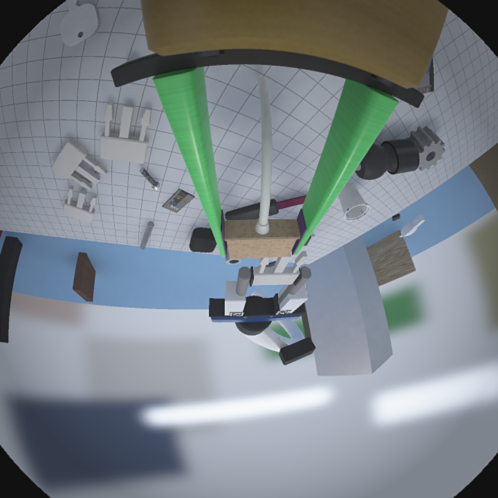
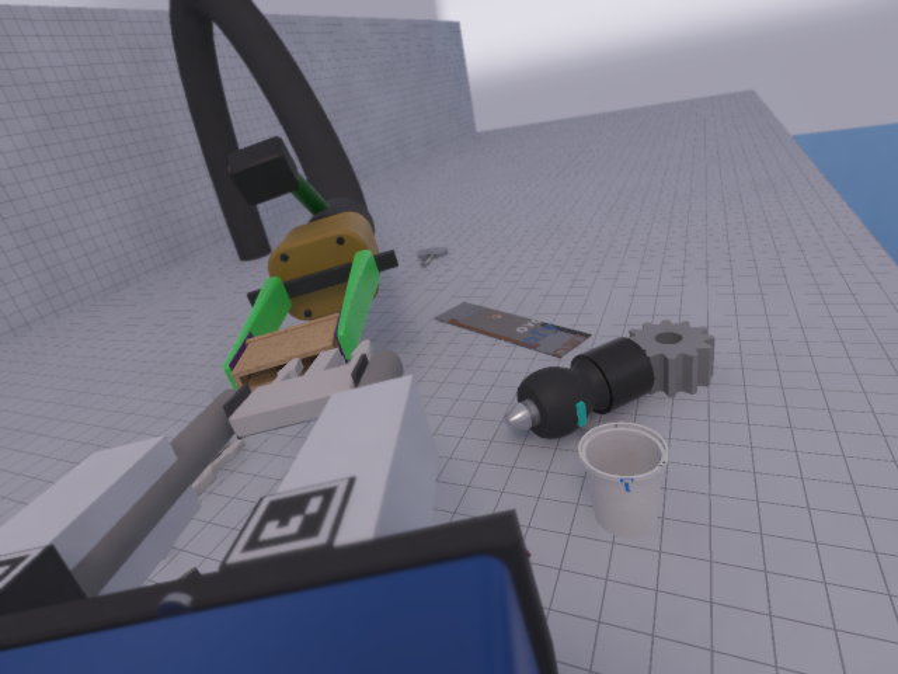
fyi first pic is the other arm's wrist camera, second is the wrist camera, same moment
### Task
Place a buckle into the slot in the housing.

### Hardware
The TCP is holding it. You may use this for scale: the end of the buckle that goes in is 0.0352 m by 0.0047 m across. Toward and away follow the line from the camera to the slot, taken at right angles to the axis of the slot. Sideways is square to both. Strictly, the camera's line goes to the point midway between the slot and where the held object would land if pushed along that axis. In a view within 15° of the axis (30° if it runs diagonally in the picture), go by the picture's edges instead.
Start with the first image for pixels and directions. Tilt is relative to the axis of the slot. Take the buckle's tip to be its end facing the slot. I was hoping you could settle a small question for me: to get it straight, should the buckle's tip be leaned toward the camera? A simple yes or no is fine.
Yes

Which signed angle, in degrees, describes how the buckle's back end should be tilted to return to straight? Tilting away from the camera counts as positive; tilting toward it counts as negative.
+8°

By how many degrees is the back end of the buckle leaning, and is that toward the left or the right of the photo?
3°, toward the left.

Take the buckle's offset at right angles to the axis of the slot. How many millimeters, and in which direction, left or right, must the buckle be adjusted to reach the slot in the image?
19 mm, left
